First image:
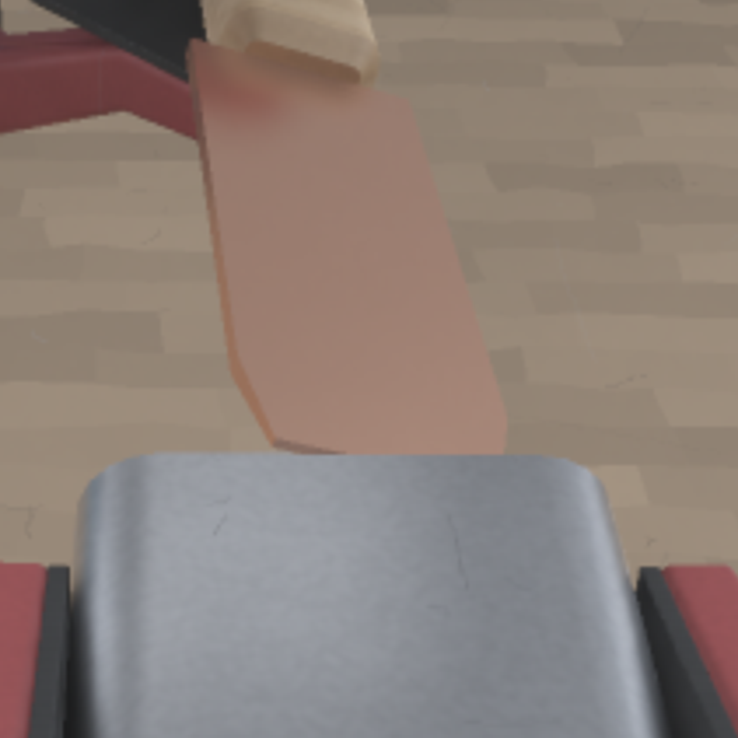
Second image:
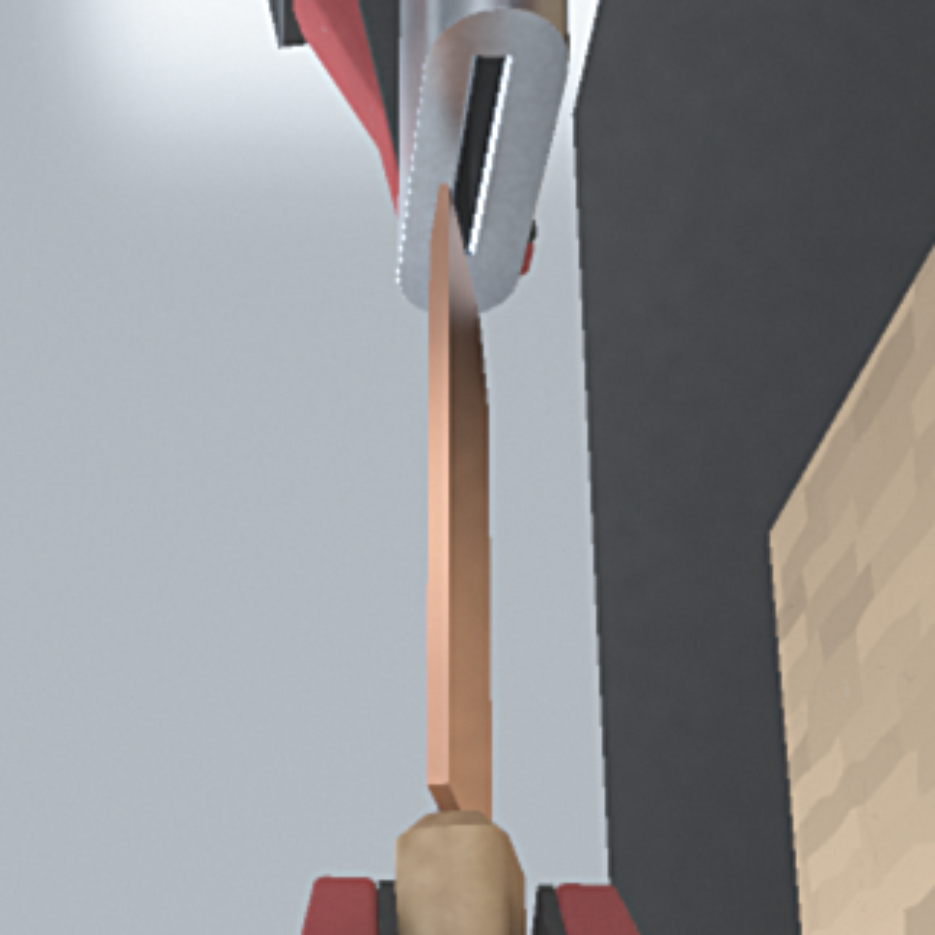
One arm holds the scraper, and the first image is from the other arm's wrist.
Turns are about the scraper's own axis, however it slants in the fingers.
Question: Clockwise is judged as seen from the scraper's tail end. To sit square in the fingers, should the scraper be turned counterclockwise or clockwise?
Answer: Clockwise

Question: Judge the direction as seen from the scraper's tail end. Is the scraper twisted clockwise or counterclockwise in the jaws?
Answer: Counterclockwise

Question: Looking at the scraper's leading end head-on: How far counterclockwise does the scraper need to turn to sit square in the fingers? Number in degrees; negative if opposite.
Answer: 16

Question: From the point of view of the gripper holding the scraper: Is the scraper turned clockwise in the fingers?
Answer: No
